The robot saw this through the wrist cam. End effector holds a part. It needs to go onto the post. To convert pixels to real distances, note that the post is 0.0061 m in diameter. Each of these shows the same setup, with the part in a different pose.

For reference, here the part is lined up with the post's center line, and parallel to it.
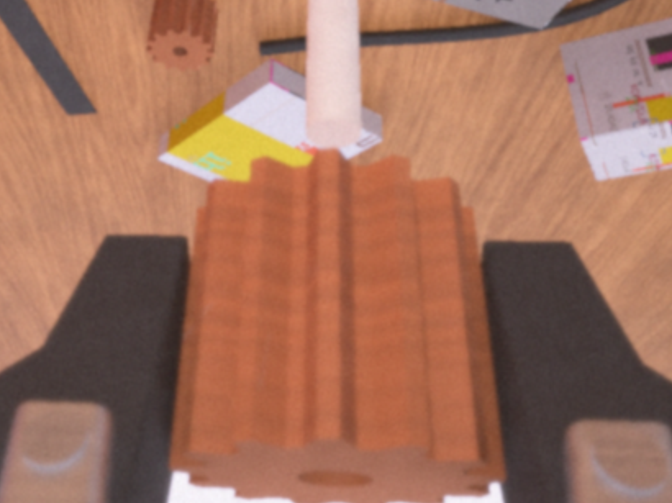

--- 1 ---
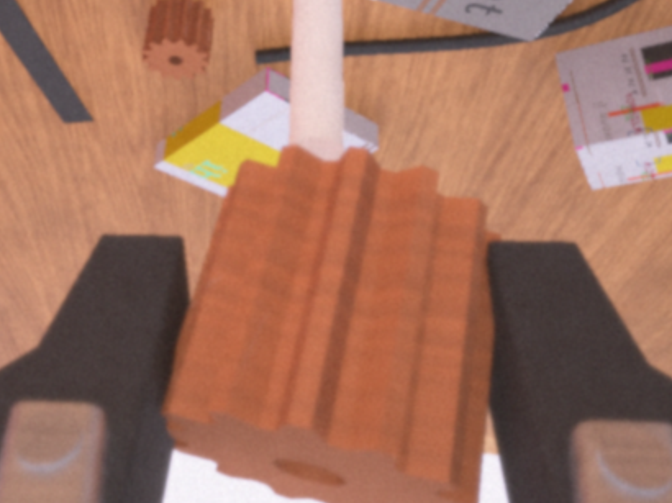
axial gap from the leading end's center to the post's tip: 9.0 mm

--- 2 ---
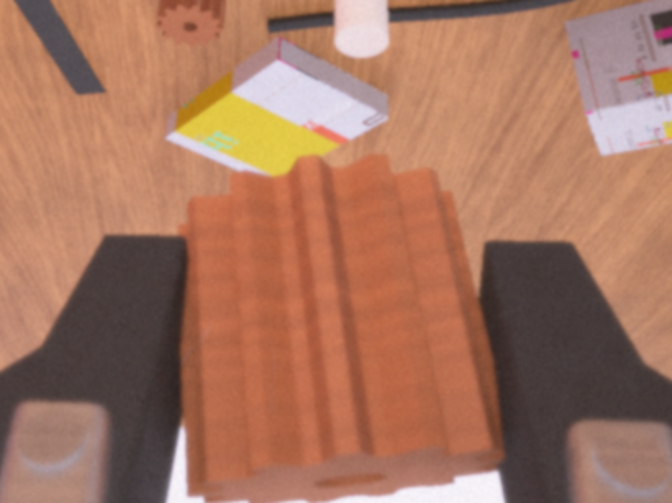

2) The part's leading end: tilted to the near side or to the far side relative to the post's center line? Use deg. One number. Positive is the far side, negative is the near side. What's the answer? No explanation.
-3
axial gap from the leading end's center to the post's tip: 20.9 mm

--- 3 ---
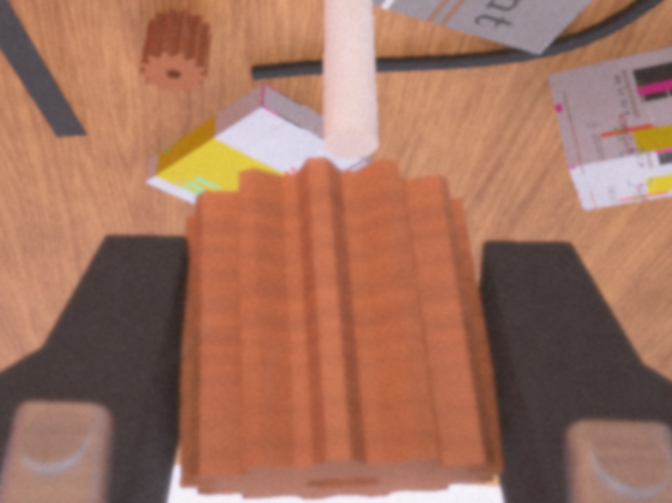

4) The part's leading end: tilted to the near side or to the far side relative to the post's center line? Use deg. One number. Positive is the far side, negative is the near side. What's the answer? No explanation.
-7
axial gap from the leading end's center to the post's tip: 10.8 mm
